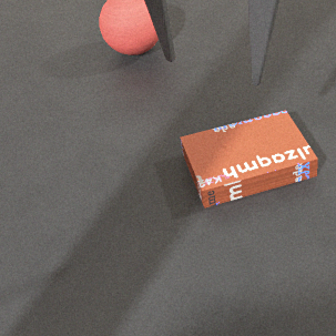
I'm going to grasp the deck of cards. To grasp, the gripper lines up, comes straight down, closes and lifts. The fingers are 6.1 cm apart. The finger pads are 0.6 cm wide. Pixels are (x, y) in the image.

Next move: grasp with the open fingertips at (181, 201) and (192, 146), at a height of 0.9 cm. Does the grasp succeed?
No
